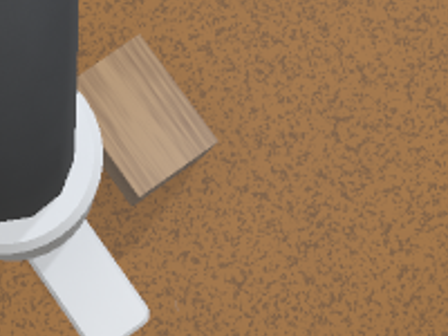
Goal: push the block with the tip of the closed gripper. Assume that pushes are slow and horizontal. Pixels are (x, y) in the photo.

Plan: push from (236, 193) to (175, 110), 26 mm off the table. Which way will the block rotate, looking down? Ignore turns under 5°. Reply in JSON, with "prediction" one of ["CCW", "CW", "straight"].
{"prediction": "CCW"}
